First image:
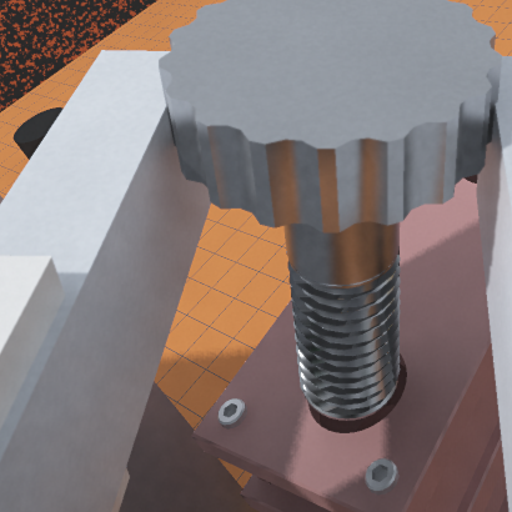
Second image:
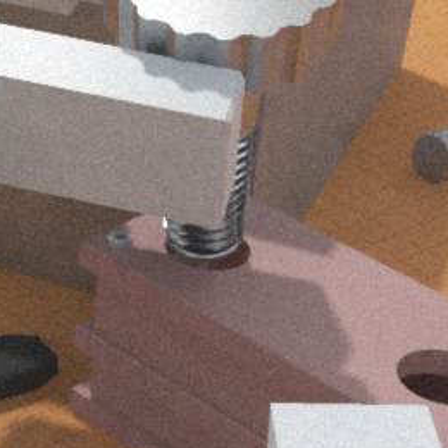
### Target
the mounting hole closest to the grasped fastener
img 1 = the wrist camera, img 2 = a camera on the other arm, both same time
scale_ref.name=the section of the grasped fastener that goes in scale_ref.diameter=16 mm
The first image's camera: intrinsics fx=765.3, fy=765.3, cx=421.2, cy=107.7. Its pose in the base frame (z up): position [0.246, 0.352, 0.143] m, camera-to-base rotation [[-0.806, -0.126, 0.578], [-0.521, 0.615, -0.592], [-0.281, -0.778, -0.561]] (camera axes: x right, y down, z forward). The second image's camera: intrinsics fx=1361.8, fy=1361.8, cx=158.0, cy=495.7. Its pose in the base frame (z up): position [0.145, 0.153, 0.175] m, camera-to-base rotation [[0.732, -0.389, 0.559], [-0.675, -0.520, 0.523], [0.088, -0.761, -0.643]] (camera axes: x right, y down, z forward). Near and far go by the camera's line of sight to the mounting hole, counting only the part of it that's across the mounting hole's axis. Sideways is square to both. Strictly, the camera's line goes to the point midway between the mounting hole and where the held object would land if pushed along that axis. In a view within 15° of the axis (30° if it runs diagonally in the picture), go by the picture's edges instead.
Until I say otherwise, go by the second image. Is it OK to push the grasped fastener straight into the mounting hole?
No. Swing the grasped fastener's top 18° away from the viewer, pivoting on its lower end. Shift the grasped fastener 1.1 mm to the right. Then guide it straight in.
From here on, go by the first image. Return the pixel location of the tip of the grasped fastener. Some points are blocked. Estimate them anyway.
(349, 378)
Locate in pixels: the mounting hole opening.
(357, 384)
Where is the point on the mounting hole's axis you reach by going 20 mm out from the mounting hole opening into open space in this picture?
(312, 306)
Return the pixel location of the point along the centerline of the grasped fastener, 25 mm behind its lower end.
(344, 268)
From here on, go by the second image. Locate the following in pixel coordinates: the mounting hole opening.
(207, 247)
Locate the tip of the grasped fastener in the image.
(204, 231)
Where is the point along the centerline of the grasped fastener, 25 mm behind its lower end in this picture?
(211, 134)
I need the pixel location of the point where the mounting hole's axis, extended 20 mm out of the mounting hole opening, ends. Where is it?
(219, 153)
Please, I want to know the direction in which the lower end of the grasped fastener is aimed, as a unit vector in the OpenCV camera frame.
[-0.03, 0.54, 0.84]
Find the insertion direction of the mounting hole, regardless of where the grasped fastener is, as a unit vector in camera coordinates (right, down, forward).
[-0.09, 0.76, 0.64]
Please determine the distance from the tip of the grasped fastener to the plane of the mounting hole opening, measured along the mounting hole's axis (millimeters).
3.3
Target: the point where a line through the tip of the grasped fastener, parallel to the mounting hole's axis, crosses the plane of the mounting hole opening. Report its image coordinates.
(202, 246)
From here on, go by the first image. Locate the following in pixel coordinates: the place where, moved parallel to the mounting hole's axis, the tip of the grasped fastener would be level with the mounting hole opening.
(356, 390)
